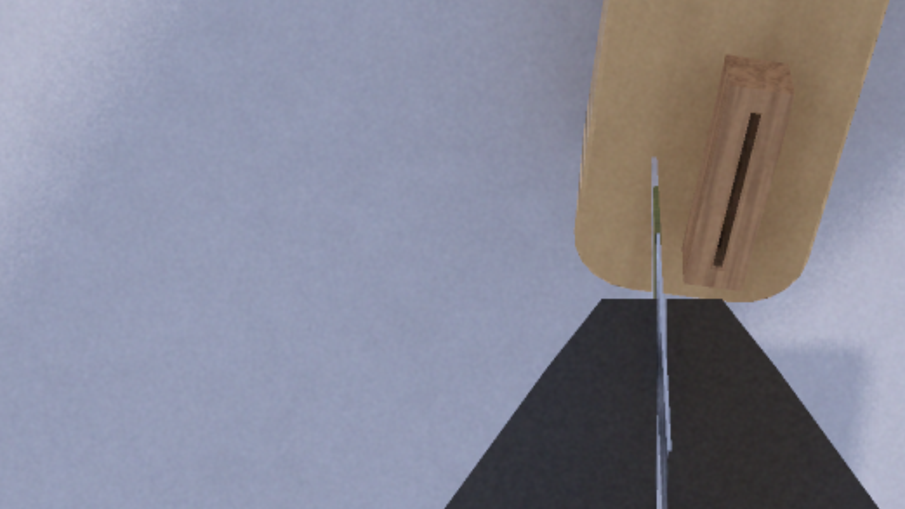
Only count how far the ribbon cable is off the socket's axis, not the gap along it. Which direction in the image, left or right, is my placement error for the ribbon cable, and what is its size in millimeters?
Left, 8.3 mm
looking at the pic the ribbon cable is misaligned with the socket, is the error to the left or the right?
to the left
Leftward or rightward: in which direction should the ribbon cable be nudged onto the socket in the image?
Rightward
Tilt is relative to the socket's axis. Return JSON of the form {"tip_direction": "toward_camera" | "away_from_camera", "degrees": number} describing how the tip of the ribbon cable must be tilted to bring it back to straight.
{"tip_direction": "away_from_camera", "degrees": 7}
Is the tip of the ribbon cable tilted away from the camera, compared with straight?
No
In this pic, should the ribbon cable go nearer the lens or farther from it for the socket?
Farther
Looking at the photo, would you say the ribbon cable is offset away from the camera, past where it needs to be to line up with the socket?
No
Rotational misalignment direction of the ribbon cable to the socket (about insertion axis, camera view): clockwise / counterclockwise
counterclockwise
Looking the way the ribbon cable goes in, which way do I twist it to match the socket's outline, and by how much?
Clockwise, 10°
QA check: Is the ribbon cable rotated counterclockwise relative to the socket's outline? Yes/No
Yes
